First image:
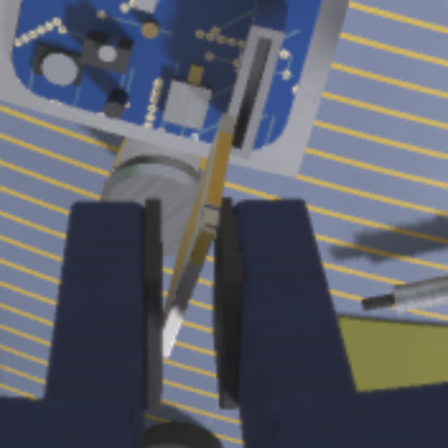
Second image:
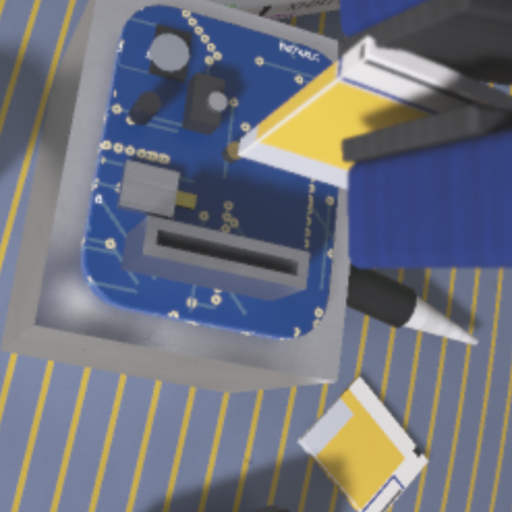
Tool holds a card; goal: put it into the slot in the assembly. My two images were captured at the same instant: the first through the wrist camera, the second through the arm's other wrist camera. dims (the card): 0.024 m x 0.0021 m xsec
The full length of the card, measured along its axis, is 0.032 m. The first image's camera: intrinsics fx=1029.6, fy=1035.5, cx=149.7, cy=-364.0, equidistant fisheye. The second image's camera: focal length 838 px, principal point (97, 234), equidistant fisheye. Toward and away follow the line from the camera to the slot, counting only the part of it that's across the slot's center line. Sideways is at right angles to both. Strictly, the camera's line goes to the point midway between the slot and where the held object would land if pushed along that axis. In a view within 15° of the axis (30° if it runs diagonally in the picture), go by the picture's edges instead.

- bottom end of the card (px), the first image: (208, 175)
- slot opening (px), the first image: (250, 94)
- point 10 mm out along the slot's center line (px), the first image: (245, 119)
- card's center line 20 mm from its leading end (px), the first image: (193, 246)
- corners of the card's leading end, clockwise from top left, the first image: (223, 112), (236, 116), (195, 233), (182, 230)
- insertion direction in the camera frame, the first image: [0.18, -0.03, 0.98]
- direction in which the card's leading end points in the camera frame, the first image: [0.15, -0.04, 0.99]
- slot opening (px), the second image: (229, 253)
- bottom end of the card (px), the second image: (325, 174)
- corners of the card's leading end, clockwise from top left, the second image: (240, 139), (405, 193), (403, 208), (237, 155)
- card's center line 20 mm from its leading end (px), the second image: (409, 126)
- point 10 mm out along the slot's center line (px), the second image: (254, 240)
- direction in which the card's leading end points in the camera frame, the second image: [-0.21, 0.19, 0.96]
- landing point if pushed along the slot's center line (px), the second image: (233, 230)
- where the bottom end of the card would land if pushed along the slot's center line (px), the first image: (230, 89)

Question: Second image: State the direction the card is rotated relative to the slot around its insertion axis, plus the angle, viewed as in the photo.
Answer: clockwise, 3°

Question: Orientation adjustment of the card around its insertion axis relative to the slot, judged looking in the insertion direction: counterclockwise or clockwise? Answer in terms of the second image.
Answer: counterclockwise

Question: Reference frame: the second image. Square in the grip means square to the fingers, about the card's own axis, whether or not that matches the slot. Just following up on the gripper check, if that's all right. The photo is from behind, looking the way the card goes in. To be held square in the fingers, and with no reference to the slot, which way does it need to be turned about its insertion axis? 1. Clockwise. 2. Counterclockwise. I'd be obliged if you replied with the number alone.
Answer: 2

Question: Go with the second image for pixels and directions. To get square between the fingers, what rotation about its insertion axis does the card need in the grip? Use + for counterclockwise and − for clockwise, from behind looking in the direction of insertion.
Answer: 14°

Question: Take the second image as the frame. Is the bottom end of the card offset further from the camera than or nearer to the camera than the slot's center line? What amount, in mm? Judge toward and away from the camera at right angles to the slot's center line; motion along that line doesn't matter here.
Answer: 3 mm further

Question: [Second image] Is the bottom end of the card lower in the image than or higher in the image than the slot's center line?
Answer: higher

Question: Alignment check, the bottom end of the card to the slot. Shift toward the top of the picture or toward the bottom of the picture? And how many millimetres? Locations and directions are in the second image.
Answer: 3 mm down

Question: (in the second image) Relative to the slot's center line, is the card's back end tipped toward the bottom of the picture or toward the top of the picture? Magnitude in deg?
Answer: 1 degree down
